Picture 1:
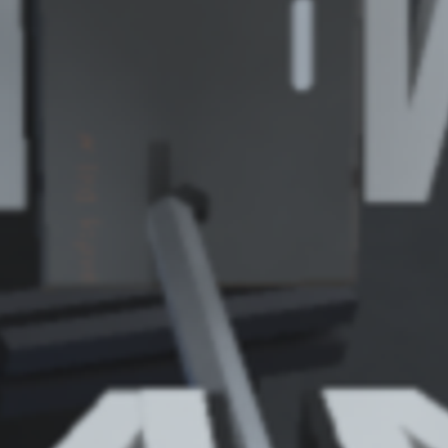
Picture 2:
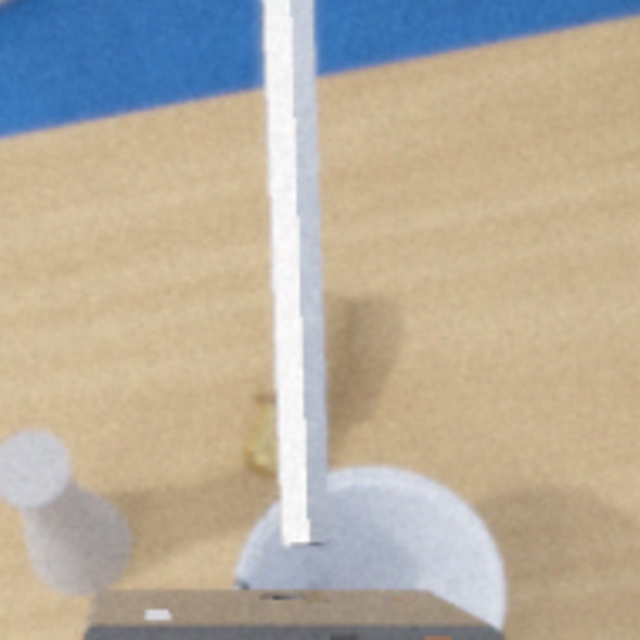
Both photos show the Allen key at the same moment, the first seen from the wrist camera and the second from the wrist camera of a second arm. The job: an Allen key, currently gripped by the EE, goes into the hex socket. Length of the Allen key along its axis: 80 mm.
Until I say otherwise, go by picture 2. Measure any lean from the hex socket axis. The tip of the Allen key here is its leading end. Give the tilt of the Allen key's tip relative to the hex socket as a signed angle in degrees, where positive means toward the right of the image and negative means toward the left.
+3°
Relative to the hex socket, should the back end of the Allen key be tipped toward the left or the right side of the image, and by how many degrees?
Toward the right side, 3 degrees
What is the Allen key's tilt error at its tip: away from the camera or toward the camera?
The tip is off by 2° toward the camera.
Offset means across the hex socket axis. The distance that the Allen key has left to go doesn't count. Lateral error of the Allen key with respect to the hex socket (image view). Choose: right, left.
Right
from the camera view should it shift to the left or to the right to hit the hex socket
to the left
